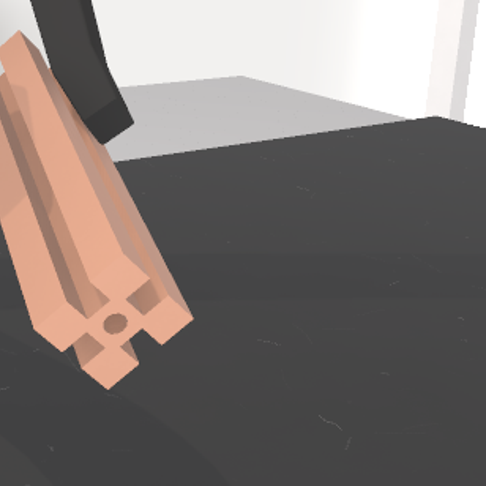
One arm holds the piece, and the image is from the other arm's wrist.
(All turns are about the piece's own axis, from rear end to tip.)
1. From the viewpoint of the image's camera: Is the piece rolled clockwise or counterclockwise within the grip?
counterclockwise
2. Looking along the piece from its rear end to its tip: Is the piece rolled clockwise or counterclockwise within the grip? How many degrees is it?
8.0° clockwise
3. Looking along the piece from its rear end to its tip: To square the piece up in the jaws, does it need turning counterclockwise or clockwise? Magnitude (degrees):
8.0° counterclockwise
